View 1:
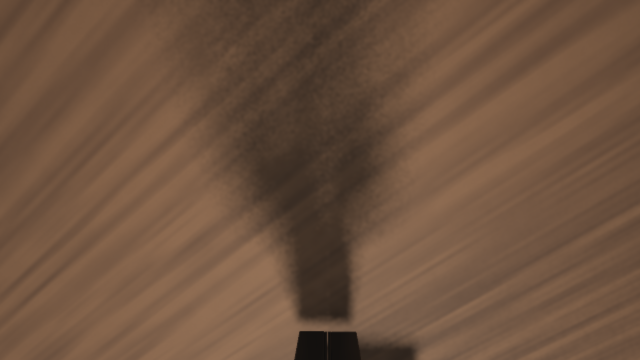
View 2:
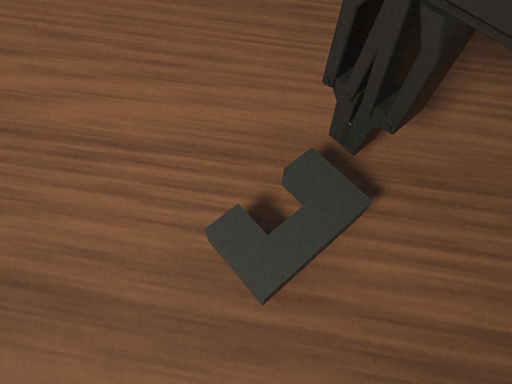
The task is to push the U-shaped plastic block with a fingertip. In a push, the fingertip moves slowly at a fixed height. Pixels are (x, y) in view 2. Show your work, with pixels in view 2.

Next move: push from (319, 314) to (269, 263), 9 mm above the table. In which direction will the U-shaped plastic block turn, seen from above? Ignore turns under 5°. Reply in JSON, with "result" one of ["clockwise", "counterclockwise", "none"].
Center of mass: (292, 225)
Looking along the push, its line passes 25 mm left of the center of mass.
Pushing on the left turns it clockwise.
Answer: {"result": "clockwise"}
